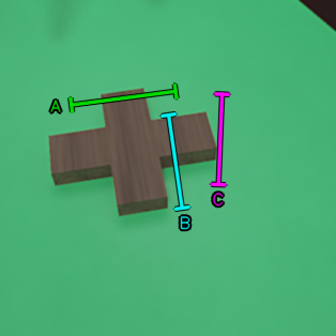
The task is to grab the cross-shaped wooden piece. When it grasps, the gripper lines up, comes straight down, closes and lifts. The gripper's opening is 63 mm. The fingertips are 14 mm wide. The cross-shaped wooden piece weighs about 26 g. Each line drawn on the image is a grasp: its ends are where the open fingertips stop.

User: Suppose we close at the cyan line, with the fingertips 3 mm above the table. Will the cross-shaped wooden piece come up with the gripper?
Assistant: Yes
